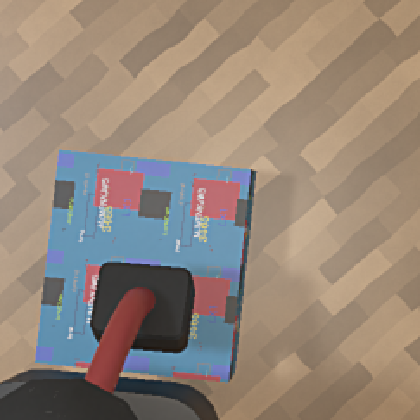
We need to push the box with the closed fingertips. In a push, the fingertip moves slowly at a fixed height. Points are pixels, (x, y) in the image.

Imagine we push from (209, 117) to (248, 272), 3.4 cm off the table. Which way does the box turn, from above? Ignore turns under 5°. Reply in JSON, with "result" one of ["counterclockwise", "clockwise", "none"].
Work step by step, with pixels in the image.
In the image, it goes mostly down.
The center of mass is at (149, 263). Projected to the push's height, it's at (145, 264).
The push's line passes right of the center of mass.
Pushing down, right of the center of mass, turns it clockwise.
Answer: {"result": "clockwise"}
